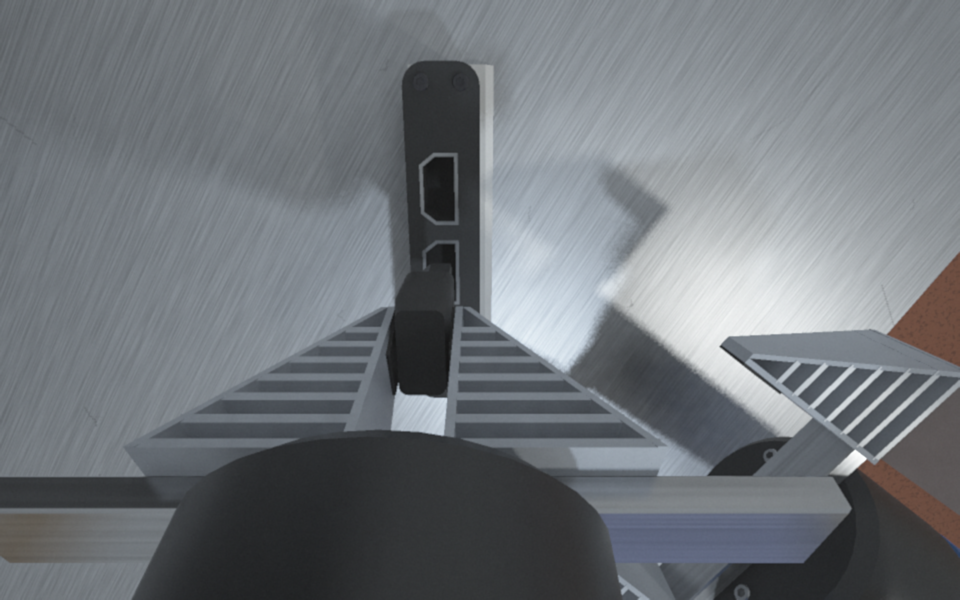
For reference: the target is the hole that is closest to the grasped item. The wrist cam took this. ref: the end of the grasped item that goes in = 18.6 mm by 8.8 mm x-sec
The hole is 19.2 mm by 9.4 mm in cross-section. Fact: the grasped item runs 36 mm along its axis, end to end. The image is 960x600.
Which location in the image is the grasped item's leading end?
(435, 296)
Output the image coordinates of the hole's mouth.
(441, 273)
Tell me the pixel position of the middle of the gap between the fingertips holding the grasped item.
(427, 327)
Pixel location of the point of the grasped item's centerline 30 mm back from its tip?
(424, 341)
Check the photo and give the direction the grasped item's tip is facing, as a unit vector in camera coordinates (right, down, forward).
[0.00, -0.34, 0.94]
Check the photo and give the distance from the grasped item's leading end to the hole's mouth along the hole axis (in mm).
22.6 mm
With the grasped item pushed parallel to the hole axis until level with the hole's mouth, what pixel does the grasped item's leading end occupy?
(441, 272)
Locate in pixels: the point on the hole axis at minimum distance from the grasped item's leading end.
(435, 296)
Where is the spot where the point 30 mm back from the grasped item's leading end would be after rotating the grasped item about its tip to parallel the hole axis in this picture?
(424, 341)
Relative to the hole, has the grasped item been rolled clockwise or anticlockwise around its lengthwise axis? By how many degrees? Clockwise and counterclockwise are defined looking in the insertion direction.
0°
